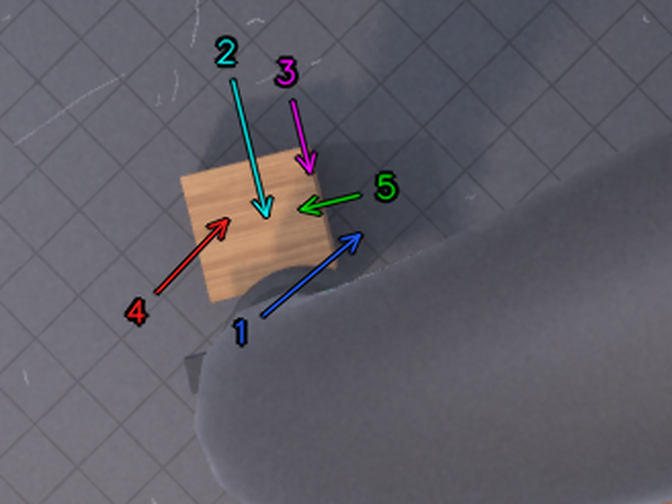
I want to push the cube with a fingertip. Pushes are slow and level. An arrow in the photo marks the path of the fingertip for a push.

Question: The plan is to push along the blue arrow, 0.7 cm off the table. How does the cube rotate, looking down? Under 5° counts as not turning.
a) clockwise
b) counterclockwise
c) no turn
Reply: b
